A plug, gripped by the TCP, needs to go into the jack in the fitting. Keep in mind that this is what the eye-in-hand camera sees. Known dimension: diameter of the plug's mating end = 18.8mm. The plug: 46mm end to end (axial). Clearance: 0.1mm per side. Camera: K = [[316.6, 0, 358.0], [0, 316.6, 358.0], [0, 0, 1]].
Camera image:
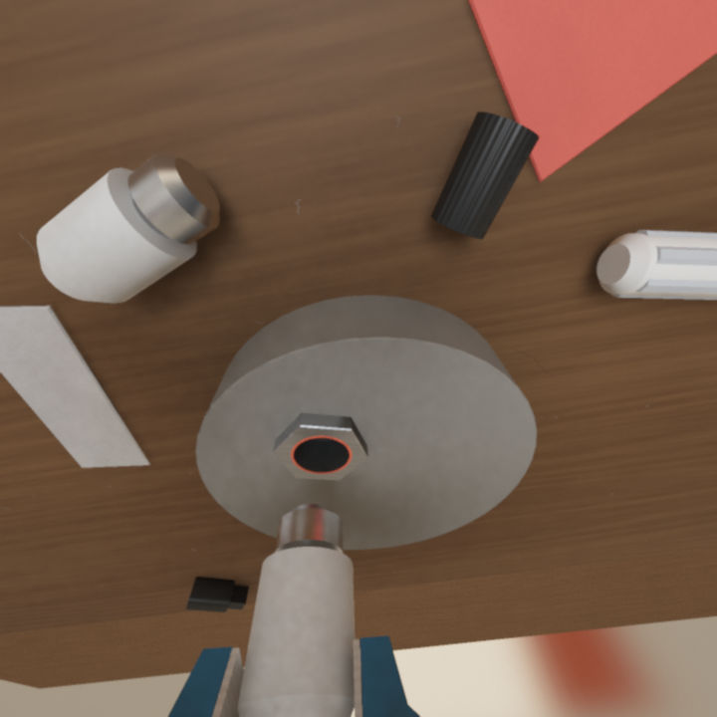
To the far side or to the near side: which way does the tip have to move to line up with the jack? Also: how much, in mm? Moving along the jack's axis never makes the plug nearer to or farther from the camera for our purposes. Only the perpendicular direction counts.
near side, 5.1 mm
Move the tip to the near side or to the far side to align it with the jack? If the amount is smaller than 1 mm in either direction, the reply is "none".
near side
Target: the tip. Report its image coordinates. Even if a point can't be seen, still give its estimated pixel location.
(311, 515)
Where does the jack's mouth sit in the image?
(321, 455)
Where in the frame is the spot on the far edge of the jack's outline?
(320, 472)
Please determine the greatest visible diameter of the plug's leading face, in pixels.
43 px
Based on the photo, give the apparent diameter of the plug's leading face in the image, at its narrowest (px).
22 px
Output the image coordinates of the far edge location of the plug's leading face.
(311, 526)
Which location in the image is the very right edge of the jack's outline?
(349, 456)
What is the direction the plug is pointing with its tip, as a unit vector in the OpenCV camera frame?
[-0.05, -0.59, 0.81]
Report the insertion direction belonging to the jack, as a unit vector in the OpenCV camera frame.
[-0.05, -0.59, 0.81]
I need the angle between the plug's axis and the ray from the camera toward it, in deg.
62°
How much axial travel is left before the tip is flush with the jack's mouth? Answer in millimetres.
17.8 mm
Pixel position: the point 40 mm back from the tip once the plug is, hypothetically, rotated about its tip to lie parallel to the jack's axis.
(297, 711)
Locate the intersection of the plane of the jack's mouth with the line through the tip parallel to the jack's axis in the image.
(315, 465)
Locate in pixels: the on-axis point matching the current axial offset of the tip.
(318, 506)
